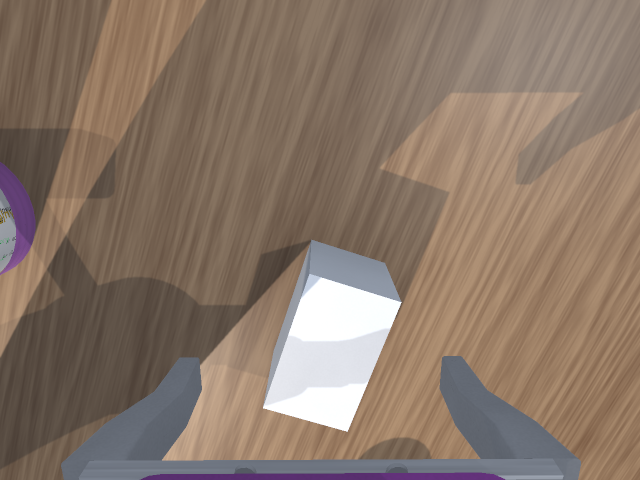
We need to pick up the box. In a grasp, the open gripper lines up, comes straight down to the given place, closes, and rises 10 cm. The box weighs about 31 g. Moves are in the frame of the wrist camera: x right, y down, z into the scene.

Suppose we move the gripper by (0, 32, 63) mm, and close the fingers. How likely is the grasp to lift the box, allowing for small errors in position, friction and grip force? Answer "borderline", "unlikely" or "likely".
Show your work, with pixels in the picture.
Open fingertips: (234, 401) and (405, 400)
Their height above the table: 27 mm
Way in: clear.
The fingers overlap it by 21 mm from their tips.
They only catch its edge, so the first finger pushes it aside.
Answer: unlikely
